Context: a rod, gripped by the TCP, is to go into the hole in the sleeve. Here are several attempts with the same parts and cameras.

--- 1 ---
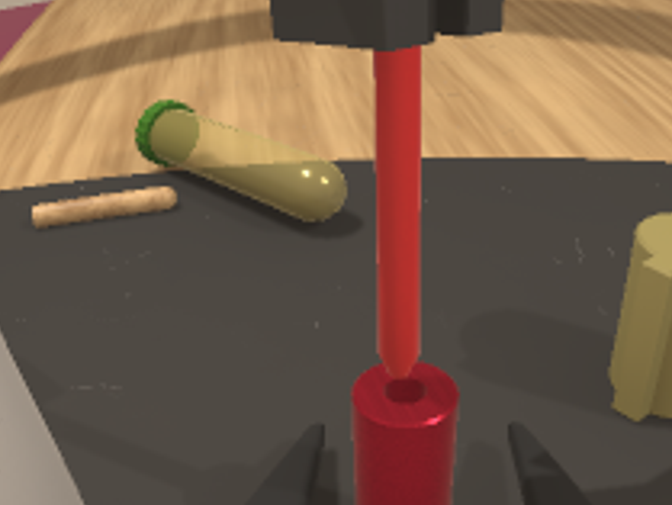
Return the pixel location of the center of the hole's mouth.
[405, 390]

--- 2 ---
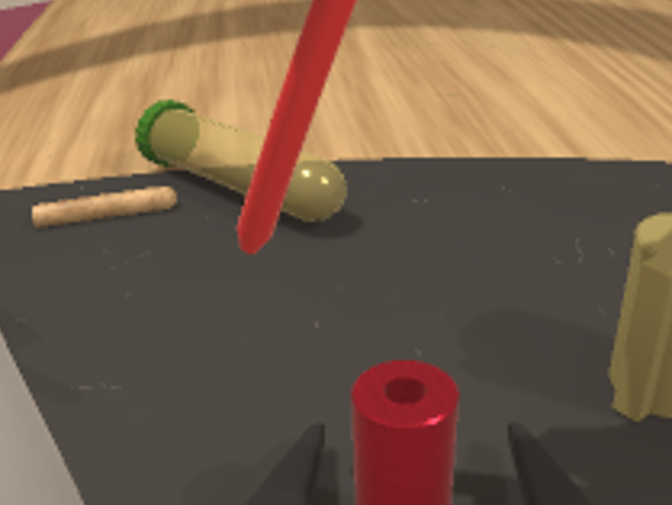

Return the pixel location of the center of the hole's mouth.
[405, 390]

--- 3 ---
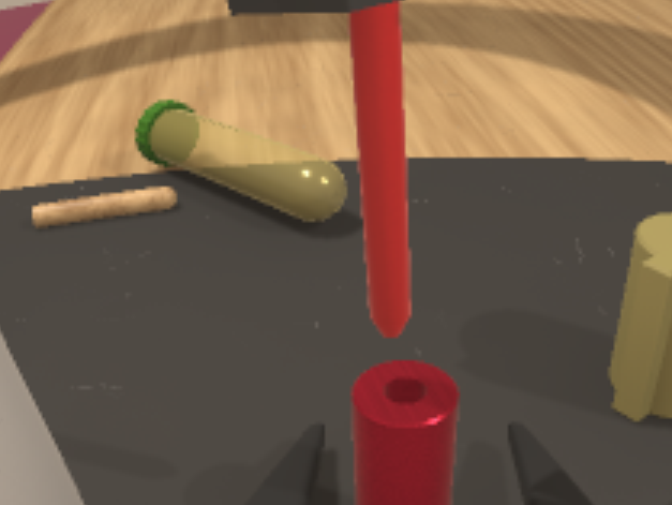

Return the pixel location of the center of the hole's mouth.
[405, 390]
